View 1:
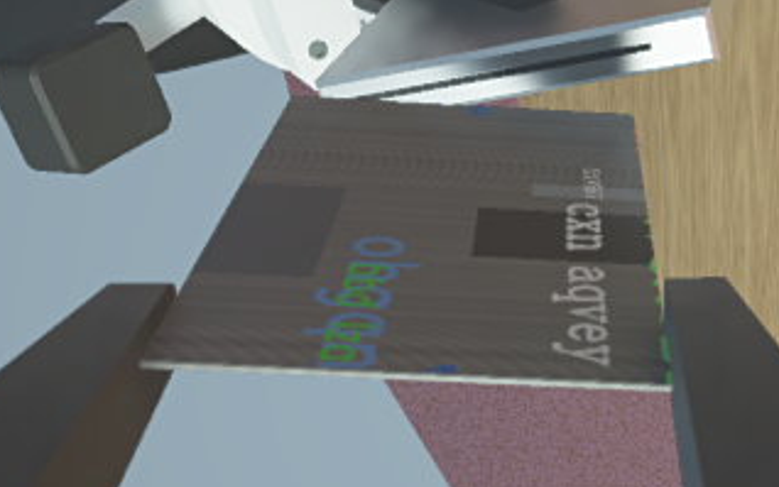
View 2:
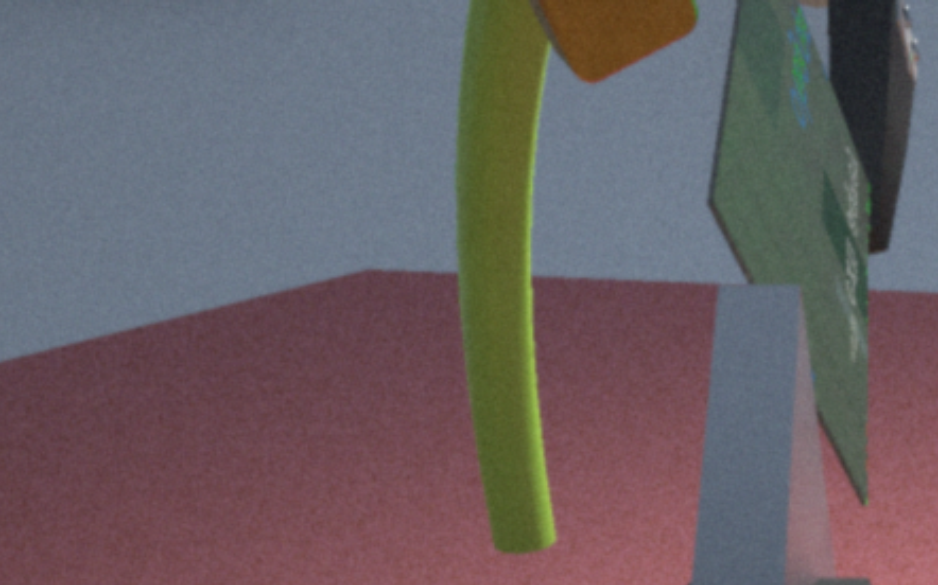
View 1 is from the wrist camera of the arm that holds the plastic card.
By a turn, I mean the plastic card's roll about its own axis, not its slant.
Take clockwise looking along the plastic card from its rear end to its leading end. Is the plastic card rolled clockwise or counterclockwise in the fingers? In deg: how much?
Clockwise, 4°
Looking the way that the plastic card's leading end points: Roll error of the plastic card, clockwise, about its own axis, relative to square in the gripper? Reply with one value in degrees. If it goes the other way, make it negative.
4
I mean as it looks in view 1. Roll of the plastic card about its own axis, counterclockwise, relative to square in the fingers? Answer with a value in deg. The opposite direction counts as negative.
-4
